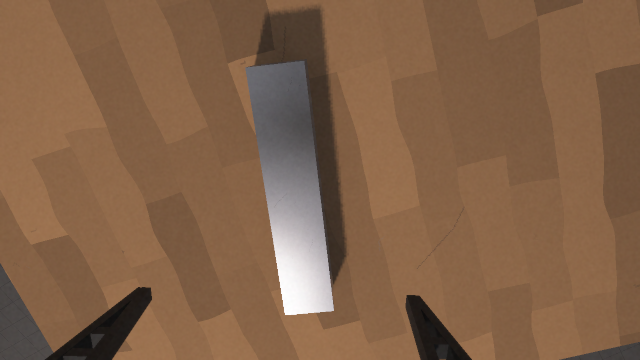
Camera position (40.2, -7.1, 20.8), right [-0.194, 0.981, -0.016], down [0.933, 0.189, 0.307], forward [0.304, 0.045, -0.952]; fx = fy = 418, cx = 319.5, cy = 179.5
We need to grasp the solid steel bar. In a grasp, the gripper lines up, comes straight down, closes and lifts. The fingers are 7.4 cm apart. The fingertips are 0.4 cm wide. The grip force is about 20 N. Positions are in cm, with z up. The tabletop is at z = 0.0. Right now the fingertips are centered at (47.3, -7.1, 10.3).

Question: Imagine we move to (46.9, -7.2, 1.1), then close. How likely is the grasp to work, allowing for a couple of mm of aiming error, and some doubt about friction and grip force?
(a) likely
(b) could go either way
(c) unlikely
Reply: a

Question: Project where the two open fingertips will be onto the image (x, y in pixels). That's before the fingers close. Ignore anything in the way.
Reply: (224, 183) and (372, 187)

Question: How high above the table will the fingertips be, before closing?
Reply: 1.1 cm

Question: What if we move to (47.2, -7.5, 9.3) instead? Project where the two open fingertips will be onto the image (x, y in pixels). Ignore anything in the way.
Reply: (151, 270) and (388, 277)

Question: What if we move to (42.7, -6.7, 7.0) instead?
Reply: (212, 122) and (434, 128)

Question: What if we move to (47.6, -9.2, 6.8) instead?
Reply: (130, 237) and (330, 243)

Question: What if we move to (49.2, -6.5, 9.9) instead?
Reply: (171, 340) and (405, 347)

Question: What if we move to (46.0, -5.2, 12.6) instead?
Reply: (199, 316) and (518, 325)
